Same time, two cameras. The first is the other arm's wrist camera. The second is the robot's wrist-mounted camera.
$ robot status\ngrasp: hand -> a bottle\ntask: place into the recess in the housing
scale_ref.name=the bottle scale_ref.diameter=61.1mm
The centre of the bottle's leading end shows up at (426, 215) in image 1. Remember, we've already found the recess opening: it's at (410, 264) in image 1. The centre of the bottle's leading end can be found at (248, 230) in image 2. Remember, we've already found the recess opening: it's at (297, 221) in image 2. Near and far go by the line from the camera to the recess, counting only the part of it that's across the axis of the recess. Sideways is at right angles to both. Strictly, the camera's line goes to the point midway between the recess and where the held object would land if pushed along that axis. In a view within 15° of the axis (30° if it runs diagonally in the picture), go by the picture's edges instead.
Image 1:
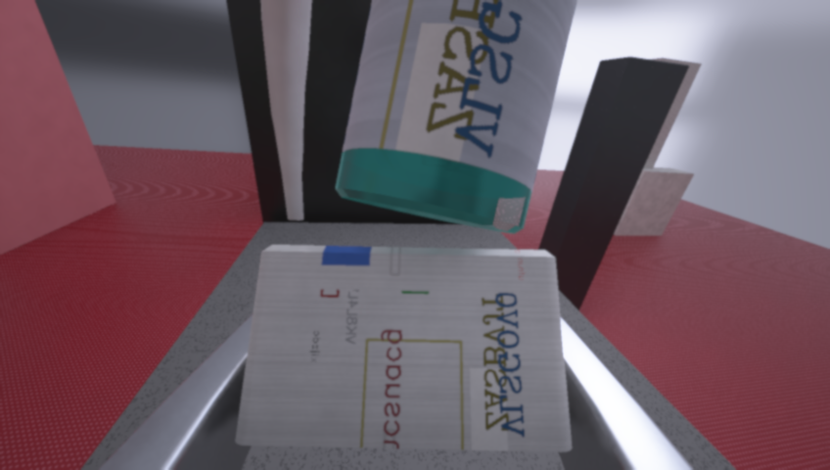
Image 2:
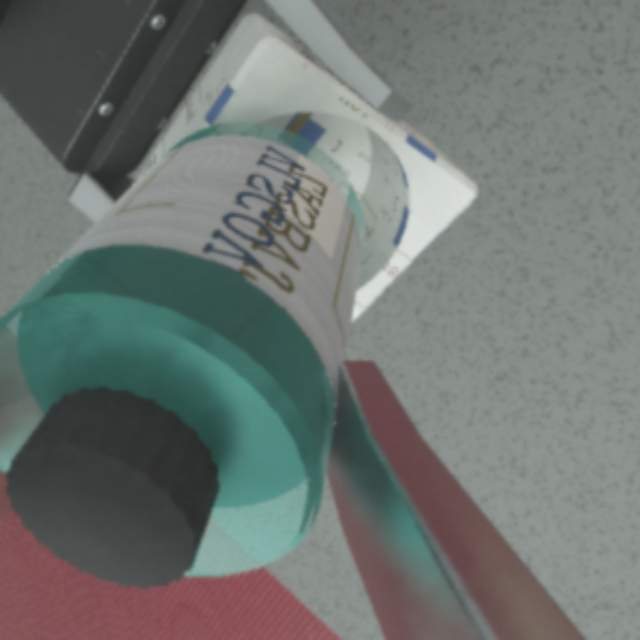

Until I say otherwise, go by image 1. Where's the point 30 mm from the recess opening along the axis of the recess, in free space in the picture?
(412, 190)
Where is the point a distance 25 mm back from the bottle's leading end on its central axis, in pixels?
(442, 141)
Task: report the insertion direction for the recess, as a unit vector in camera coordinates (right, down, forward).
[-0.02, 0.98, -0.21]
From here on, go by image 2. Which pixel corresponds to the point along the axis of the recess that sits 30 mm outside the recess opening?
(317, 272)
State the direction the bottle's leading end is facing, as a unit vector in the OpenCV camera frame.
[0.33, -0.51, 0.80]
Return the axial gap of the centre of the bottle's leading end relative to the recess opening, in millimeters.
15
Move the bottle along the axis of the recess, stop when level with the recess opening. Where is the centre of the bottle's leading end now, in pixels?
(243, 207)
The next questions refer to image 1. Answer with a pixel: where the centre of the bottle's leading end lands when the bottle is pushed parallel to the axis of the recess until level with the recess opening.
(426, 259)
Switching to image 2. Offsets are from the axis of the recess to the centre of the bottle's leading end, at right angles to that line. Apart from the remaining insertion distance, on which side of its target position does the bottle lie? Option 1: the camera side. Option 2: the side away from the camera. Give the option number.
1
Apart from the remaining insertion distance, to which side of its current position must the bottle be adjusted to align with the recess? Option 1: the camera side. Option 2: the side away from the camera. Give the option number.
2
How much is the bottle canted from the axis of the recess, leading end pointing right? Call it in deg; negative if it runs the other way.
18.0
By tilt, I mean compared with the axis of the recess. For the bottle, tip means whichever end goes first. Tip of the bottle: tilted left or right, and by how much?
Right by 18.0°
